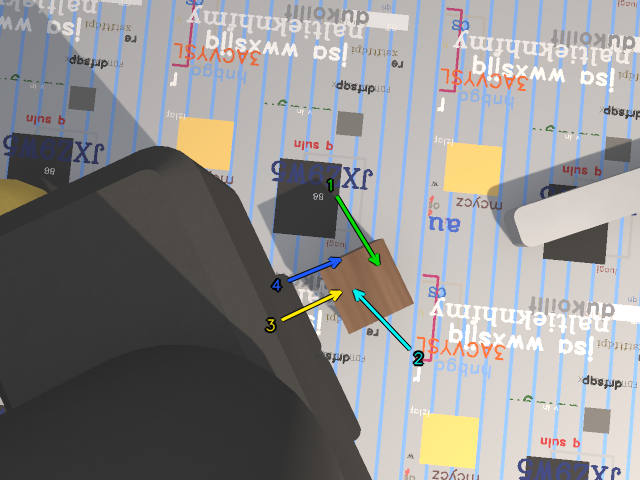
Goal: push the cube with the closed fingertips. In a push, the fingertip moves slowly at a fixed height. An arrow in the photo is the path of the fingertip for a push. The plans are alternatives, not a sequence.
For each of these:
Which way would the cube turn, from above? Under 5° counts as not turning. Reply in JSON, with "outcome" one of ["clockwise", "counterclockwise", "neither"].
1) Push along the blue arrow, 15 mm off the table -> {"outcome": "clockwise"}
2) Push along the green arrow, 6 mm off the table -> {"outcome": "clockwise"}
